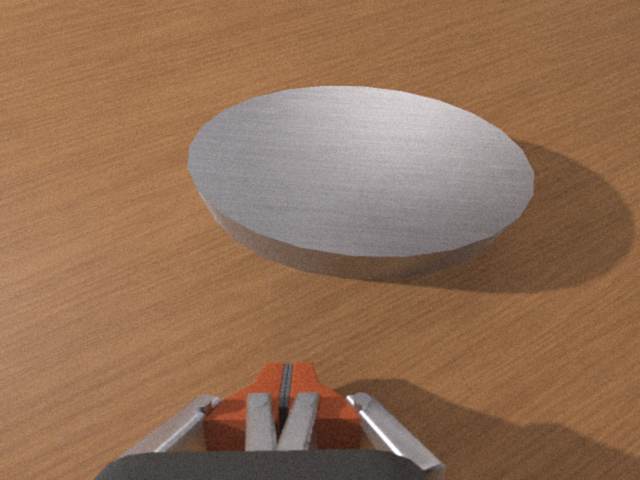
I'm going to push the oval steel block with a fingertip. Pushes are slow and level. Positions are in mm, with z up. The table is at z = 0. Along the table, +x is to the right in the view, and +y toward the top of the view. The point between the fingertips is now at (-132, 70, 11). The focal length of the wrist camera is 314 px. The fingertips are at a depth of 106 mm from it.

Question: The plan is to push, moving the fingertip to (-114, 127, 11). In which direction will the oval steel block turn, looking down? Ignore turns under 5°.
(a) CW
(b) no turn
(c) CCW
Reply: b

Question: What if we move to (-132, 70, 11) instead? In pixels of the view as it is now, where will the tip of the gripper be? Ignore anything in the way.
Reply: (288, 377)
